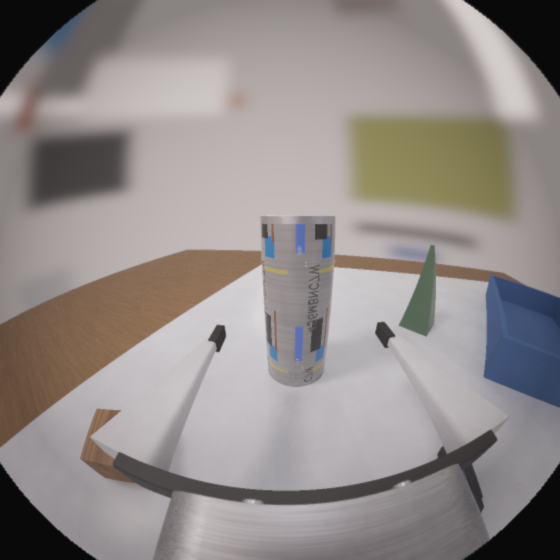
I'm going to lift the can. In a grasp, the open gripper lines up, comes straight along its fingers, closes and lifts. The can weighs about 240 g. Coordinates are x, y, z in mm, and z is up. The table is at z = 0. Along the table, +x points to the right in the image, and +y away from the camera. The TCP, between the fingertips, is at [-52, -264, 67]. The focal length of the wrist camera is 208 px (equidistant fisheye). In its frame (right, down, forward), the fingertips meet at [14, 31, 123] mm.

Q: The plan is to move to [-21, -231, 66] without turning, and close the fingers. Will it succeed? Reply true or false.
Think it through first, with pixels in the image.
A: Open fingertips: [277, 308] and [393, 304]
Their height above the table: 66 mm
Way in: a finger hits the can at [275, 311].
Answer: false

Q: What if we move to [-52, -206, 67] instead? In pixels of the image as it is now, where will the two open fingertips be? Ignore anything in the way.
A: [241, 295] and [349, 294]

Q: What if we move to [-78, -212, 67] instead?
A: [211, 298] and [322, 297]

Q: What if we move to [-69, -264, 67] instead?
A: [201, 329] and [351, 329]

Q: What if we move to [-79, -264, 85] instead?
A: [181, 304] and [338, 304]
